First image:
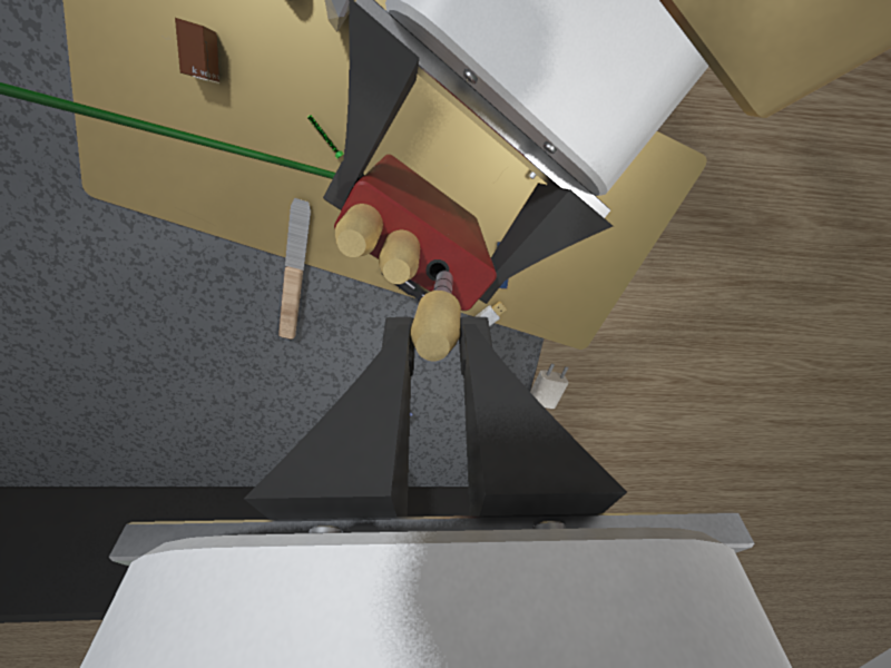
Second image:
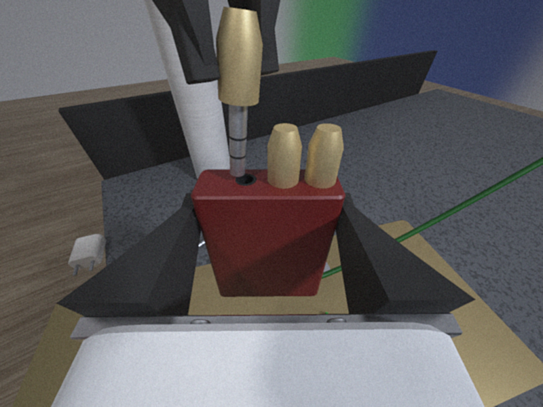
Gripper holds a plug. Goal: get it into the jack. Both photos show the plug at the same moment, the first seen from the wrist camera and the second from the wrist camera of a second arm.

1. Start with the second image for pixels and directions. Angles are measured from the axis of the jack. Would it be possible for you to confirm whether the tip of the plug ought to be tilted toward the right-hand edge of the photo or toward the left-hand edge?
It ought to be tilted toward the right-hand edge.

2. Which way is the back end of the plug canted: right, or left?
It's canted right.

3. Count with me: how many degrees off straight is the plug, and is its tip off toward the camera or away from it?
2.2 degrees, away from the camera.

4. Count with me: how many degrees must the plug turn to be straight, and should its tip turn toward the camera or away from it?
2.2 degrees, toward the camera.

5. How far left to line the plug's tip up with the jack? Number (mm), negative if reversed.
-3.5

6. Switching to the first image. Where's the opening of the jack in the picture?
(437, 270)

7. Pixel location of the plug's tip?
(445, 278)

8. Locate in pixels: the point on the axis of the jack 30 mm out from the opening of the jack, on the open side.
(437, 307)

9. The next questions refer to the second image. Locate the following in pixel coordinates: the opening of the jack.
(246, 179)

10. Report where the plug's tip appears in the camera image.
(237, 174)

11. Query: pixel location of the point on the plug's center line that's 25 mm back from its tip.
(238, 114)

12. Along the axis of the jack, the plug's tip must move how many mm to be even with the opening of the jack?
2.7 mm

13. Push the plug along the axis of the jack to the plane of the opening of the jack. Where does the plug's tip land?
(237, 179)

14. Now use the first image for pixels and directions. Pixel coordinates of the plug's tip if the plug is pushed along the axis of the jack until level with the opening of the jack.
(444, 275)
